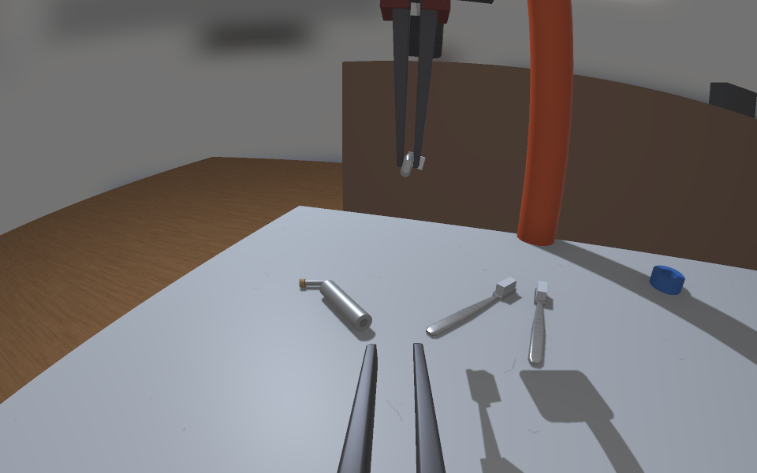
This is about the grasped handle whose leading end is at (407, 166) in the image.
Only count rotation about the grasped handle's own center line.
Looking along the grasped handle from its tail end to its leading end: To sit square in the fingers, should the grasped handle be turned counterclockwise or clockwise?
Clockwise

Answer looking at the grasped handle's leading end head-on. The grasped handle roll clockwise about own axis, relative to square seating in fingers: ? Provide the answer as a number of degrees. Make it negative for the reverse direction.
+13.3

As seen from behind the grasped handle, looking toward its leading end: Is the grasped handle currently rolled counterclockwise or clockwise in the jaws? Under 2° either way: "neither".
Counterclockwise

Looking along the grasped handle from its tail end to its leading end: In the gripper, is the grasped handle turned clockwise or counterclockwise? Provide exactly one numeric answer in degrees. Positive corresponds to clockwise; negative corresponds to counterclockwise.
-13.3
